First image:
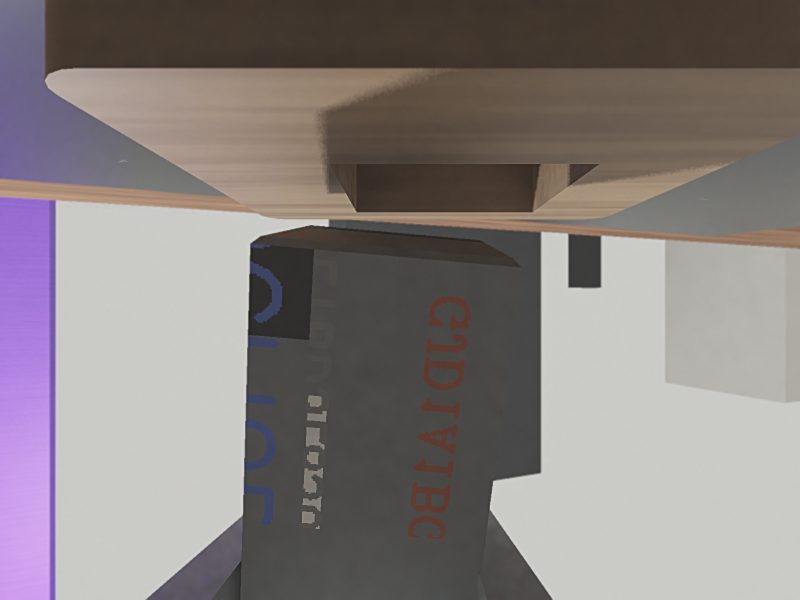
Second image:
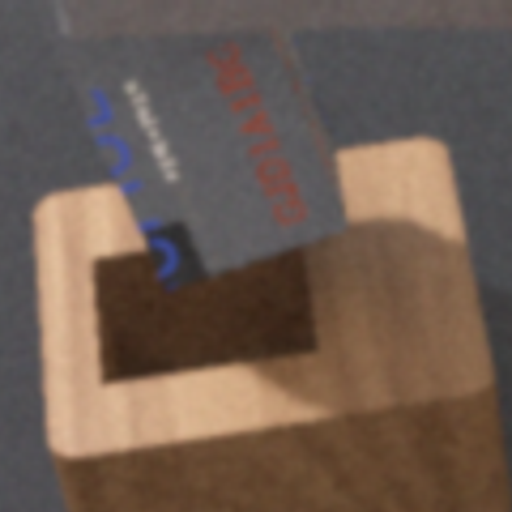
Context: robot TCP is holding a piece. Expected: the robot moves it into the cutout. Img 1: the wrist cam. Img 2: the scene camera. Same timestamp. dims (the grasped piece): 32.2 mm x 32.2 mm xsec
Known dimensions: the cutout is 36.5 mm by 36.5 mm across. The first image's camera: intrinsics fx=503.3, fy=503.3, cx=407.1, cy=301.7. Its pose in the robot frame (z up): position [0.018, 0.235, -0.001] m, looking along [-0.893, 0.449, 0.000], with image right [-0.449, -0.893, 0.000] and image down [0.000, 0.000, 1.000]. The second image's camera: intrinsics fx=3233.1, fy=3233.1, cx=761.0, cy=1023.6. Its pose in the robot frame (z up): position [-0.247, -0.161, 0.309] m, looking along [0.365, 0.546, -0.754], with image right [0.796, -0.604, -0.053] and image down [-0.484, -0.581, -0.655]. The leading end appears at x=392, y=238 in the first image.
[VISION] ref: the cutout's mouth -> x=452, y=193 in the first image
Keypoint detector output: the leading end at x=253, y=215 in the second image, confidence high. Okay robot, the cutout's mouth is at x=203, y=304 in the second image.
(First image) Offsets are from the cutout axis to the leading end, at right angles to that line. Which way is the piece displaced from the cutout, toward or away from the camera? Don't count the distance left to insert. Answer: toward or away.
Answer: toward
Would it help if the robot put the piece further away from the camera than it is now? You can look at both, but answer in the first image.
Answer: Yes
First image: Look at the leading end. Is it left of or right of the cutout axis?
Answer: Left
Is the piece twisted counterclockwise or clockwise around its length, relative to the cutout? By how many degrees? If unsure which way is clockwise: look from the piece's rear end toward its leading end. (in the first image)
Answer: 0°
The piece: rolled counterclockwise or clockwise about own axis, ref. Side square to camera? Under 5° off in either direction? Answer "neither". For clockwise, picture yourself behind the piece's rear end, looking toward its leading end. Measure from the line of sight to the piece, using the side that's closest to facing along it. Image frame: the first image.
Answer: neither
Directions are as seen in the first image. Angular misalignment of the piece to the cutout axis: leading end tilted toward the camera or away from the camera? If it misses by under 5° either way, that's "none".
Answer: Toward
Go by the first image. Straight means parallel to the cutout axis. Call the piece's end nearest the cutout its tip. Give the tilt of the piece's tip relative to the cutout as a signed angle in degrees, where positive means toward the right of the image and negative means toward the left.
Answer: +5°
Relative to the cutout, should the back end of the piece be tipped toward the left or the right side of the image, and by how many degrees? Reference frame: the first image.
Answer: Toward the right side, 5 degrees
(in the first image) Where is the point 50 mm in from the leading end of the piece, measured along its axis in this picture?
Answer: x=367, y=535
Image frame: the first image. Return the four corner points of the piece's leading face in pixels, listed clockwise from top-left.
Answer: x=260, y=235, x=310, y=224, x=479, y=240, x=513, y=258
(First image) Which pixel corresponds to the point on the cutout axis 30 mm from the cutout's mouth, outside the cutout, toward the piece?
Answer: x=452, y=368
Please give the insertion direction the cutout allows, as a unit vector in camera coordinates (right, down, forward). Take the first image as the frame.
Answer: [0.00, -1.00, 0.00]
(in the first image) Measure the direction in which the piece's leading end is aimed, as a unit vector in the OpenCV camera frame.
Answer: [0.09, -0.98, -0.19]
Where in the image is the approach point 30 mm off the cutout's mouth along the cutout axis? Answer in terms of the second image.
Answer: x=169, y=152
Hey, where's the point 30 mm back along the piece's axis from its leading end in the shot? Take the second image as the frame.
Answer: x=186, y=60
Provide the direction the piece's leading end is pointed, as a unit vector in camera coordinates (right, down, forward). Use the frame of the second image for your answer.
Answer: [0.26, 0.67, 0.70]
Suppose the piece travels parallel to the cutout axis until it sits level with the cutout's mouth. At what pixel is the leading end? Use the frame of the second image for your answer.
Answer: x=262, y=260
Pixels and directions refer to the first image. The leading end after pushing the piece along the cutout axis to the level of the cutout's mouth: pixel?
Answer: x=392, y=177
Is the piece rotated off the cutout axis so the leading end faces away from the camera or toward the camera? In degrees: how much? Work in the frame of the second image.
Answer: Toward, 6°
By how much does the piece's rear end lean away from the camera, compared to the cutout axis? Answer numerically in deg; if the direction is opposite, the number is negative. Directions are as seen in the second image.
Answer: +6
